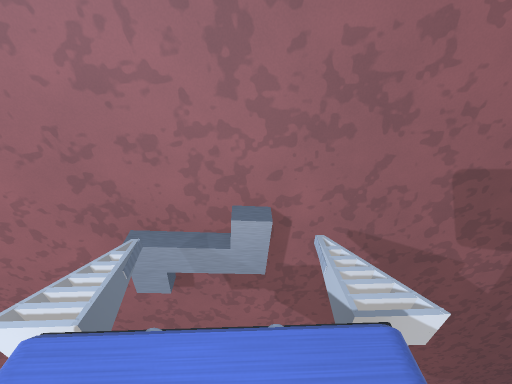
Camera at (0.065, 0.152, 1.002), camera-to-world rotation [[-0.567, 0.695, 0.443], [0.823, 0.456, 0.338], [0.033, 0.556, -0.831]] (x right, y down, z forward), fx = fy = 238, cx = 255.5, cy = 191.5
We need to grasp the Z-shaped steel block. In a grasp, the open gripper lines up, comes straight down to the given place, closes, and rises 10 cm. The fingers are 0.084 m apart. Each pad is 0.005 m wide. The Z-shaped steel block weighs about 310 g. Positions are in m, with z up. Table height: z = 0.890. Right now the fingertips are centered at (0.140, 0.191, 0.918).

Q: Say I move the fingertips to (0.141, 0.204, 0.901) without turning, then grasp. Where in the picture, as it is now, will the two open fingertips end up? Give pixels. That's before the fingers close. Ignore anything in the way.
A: (175, 228) and (323, 225)

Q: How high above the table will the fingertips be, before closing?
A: 0.011 m

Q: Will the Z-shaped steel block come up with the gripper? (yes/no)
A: yes

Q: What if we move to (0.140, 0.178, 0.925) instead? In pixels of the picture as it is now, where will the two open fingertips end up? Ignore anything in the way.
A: (106, 242) and (296, 238)

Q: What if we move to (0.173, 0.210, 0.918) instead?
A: (153, 289) and (299, 285)

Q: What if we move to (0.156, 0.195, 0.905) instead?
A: (147, 244) and (295, 241)

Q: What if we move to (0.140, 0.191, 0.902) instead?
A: (152, 221) and (307, 218)

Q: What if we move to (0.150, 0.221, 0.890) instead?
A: (198, 237) and (328, 234)

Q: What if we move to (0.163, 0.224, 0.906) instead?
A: (188, 271) and (324, 268)

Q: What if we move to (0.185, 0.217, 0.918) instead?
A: (158, 303) and (296, 299)
